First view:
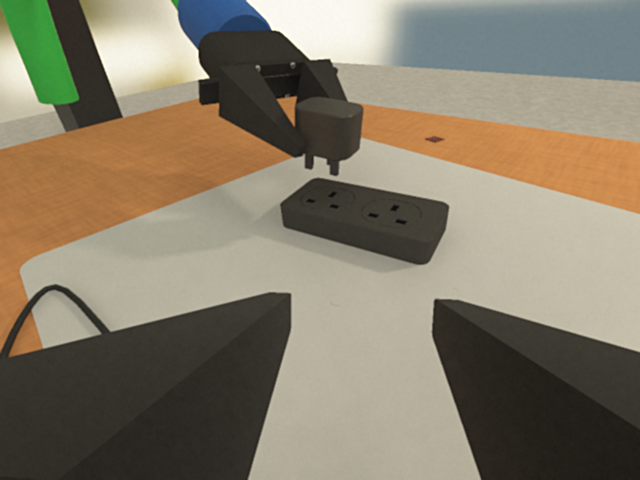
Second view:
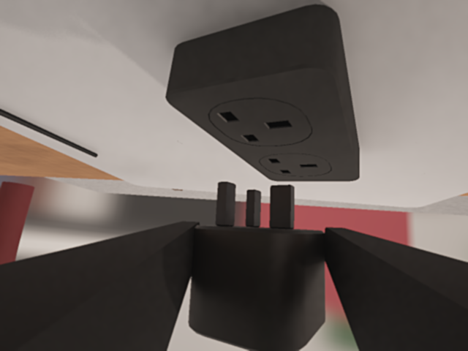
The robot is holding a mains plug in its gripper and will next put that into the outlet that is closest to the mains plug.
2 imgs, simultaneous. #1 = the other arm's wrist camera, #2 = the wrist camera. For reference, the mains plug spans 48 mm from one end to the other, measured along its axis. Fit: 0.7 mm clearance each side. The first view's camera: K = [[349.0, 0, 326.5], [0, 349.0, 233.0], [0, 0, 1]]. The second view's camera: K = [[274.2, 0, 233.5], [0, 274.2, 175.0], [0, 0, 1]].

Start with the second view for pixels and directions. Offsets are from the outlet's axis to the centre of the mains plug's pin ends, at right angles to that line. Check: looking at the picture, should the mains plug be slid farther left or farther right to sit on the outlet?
Farther left
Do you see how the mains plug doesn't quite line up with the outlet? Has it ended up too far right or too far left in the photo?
It's ended up too far right.
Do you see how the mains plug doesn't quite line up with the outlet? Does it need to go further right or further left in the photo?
It needs to go further left.
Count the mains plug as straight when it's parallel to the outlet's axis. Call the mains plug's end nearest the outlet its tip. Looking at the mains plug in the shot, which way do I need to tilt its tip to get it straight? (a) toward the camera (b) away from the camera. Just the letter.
b
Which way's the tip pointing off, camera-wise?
Toward the camera.
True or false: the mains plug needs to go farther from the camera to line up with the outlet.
True
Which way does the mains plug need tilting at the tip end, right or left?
Right
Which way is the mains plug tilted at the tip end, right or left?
Left
